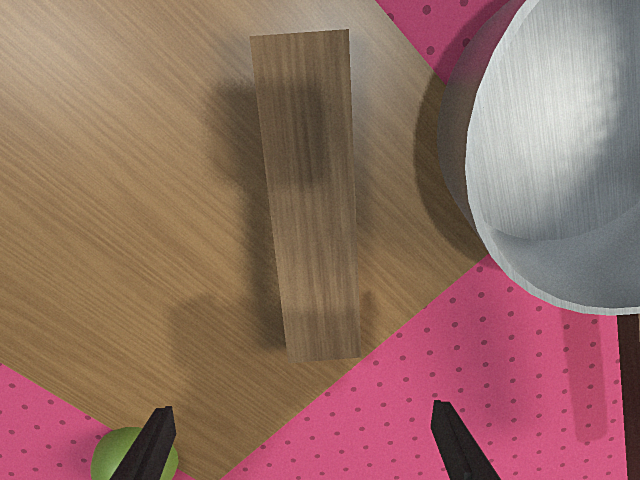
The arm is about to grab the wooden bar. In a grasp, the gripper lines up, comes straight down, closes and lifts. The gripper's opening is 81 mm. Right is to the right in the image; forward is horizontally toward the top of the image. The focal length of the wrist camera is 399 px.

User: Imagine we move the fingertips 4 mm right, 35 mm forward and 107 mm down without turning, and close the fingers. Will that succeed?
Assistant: Yes.

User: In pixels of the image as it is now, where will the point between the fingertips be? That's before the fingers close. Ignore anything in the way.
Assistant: (309, 211)

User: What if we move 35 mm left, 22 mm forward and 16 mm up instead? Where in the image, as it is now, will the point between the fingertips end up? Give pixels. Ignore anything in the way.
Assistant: (168, 403)
